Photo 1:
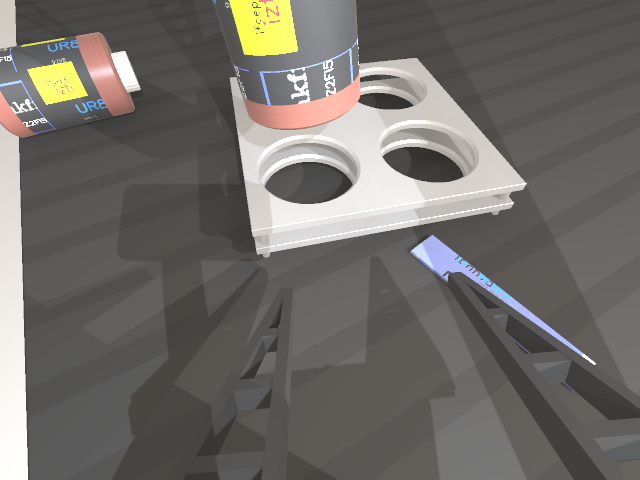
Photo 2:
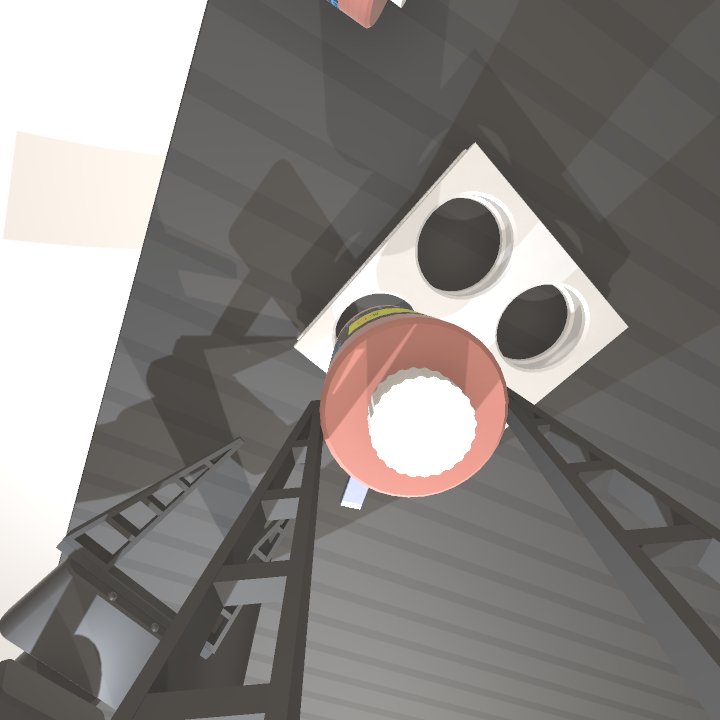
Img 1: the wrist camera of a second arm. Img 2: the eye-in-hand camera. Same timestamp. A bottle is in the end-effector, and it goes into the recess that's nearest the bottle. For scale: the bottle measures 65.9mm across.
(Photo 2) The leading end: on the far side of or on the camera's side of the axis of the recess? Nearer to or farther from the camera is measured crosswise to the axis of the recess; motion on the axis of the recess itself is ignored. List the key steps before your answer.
Photo 2: leading end at (385, 357), recess at (379, 338)
Photo 1: leading end at (303, 102), recess at (308, 166)
Let g be the gap along the axis, d the offset away from photo 2's camera, and s the offset to the right in photo 2
s ≈ 0.6 mm
In photo 2 it looks 12.9 mm out along the axis: 0.32 g + 0.95 d = 12.9
In photo 1 it looks 36.3 mm out along the axis: 0.77 g - 0.22 d + 0.61 s = 36.3
Solving: g = 46.1 mm, d = -2.0 mm
=> camera's side

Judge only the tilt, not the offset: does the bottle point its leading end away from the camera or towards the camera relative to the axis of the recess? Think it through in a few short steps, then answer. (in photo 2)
If it were straight, the bottle would be seen about 22° from end-on
It's seen about 13° from end-on
Its tail end leans 22 - 13 = 9° towards the camera, so its leading end points away from the camera
=> away

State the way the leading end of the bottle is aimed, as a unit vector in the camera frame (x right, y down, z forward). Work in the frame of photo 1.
[0.14, 0.67, 0.73]

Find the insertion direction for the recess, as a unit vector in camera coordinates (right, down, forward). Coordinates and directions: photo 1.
[-0.01, 0.61, 0.79]

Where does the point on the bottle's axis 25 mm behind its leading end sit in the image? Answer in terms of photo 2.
(390, 366)

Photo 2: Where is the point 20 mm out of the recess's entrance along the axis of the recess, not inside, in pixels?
(381, 347)

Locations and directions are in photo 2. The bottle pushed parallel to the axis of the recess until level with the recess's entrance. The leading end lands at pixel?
(379, 335)

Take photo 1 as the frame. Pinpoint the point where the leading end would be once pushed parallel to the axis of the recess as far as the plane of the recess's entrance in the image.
(305, 165)
